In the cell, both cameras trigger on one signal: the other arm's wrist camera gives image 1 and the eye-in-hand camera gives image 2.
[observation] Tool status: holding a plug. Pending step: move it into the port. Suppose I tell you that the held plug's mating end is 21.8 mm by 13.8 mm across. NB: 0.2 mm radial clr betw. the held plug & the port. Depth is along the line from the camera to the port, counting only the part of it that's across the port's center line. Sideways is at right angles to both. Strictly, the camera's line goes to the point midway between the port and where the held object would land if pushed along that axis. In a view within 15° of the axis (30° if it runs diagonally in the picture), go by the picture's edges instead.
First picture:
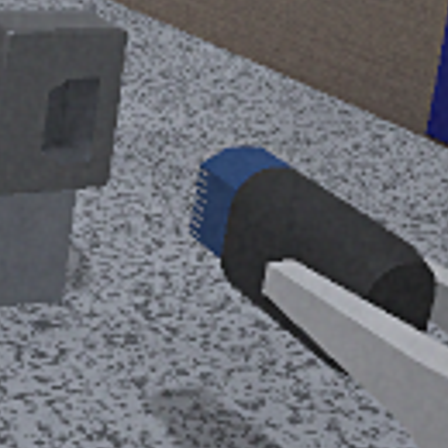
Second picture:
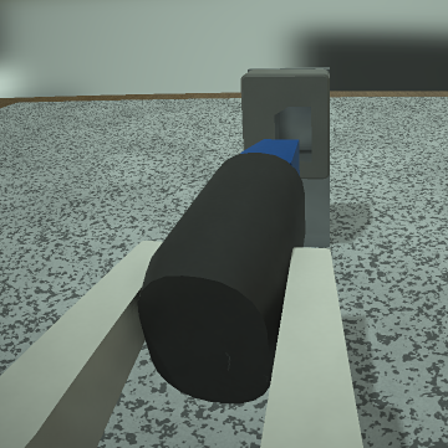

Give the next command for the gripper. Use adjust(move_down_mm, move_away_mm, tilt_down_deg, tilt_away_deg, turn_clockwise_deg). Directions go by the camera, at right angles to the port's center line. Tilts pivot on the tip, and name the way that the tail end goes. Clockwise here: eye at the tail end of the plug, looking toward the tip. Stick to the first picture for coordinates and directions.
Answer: adjust(4.7, 3.0, -2, 1, 0)
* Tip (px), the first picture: (222, 196)
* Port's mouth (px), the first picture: (70, 121)
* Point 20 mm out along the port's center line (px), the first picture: (108, 147)
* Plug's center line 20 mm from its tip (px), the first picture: (275, 235)
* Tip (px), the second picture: (271, 182)
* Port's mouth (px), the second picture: (293, 134)
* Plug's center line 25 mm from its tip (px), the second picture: (251, 231)
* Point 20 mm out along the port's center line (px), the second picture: (288, 149)
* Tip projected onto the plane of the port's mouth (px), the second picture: (292, 120)
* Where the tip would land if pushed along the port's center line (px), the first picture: (72, 99)
